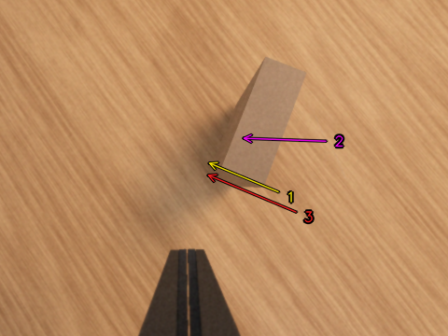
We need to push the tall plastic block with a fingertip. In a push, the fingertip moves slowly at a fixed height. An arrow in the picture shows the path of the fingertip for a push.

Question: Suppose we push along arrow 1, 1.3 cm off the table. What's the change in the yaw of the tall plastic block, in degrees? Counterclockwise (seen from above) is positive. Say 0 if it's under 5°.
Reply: -44
